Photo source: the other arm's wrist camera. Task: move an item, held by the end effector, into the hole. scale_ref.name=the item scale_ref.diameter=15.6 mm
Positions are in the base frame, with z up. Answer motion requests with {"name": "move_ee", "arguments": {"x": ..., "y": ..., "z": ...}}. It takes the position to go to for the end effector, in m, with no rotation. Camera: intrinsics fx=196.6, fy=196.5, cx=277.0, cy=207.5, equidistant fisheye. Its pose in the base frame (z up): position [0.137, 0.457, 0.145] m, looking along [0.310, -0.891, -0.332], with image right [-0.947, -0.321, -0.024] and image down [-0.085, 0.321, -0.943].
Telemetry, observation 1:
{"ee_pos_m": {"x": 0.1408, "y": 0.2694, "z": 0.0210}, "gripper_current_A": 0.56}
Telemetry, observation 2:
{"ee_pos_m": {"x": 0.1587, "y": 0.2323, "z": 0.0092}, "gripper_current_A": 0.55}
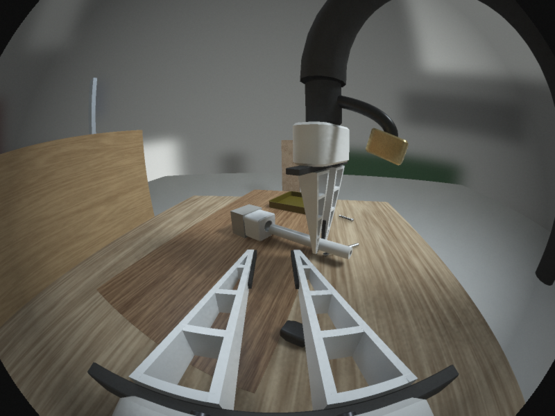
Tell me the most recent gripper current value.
0.55 A
